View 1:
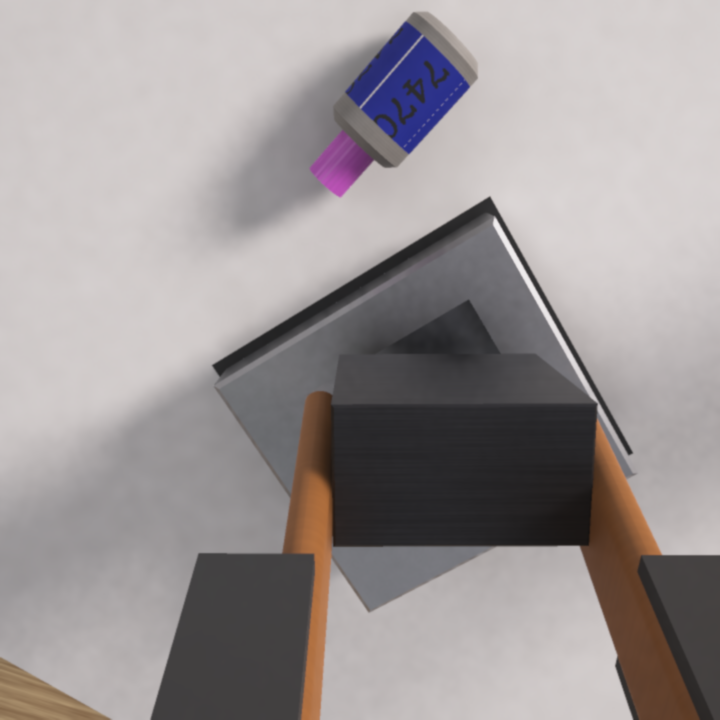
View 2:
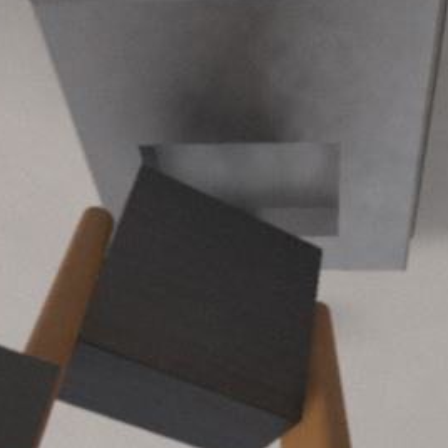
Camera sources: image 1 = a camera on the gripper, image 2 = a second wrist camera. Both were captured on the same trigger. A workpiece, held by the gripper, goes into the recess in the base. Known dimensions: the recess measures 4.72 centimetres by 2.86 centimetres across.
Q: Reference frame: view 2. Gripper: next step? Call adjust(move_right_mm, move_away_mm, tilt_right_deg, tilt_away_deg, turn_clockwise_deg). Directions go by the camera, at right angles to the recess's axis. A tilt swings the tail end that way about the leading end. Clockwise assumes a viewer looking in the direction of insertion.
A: adjust(4.8, -1.1, 3, -3, -31)
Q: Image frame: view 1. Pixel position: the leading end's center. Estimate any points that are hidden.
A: (436, 408)
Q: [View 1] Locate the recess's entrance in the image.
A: (414, 395)
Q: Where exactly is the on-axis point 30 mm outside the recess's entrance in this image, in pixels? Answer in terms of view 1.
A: (419, 438)
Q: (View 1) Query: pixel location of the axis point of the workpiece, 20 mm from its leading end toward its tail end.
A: (446, 433)
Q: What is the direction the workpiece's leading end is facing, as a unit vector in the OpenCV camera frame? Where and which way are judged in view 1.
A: [0.00, -0.20, 0.98]
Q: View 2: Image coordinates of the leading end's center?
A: (214, 240)
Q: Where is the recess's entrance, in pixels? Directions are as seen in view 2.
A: (243, 193)
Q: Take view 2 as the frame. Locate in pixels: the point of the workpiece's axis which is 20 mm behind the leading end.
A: (197, 307)
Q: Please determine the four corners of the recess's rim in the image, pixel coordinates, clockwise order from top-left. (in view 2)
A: (137, 144), (340, 142), (338, 236), (162, 236)
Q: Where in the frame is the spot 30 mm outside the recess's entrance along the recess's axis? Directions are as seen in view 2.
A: (229, 282)
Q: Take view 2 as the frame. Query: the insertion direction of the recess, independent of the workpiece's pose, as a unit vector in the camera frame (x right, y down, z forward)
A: [0.09, -0.80, 0.60]
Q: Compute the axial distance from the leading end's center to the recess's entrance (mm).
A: 16.8
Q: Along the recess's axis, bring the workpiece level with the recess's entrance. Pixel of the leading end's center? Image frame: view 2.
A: (223, 193)
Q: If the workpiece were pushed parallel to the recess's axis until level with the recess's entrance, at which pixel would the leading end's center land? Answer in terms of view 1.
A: (431, 386)
